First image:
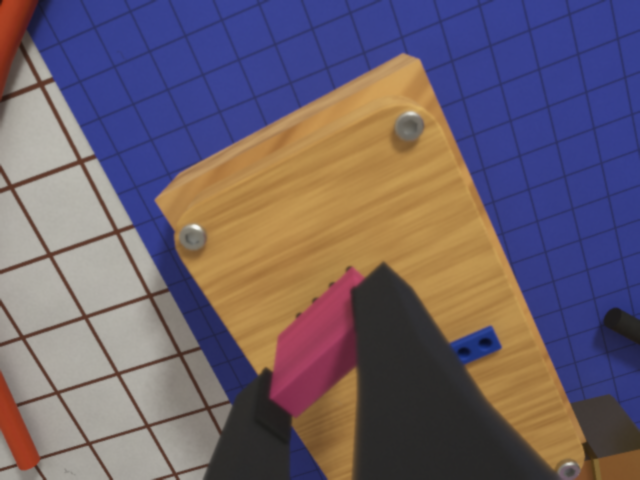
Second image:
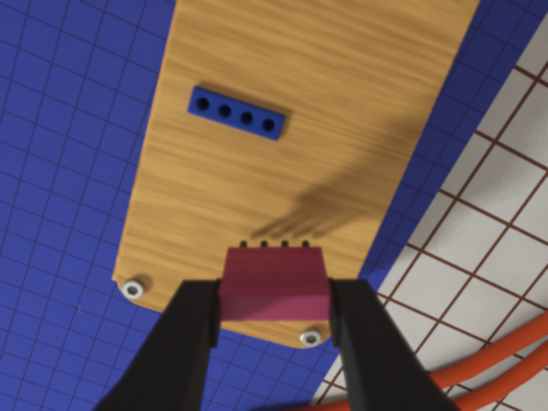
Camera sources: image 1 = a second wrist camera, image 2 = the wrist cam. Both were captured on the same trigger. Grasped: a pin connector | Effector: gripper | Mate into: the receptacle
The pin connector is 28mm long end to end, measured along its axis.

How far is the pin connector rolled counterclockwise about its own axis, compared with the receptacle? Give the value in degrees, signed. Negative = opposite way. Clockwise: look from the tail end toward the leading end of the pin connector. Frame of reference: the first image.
18

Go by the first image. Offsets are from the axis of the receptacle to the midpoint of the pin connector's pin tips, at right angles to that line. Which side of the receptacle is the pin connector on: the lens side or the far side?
the lens side
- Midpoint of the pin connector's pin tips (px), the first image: x=324, y=293
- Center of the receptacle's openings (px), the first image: x=453, y=358
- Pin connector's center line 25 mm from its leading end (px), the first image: x=326, y=360
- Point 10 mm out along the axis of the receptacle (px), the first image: x=464, y=385
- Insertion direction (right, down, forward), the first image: [0.00, -0.36, 0.93]
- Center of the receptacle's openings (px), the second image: x=236, y=114
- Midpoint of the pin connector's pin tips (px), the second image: x=274, y=243
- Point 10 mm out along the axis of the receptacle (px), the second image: x=232, y=123
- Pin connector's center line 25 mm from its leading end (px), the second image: x=274, y=299
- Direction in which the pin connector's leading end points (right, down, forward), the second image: [0.00, -0.36, 0.93]
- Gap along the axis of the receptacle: 0 mm
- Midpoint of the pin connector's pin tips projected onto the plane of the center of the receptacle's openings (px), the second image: x=274, y=243
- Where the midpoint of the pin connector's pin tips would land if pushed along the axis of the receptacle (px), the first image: x=324, y=293
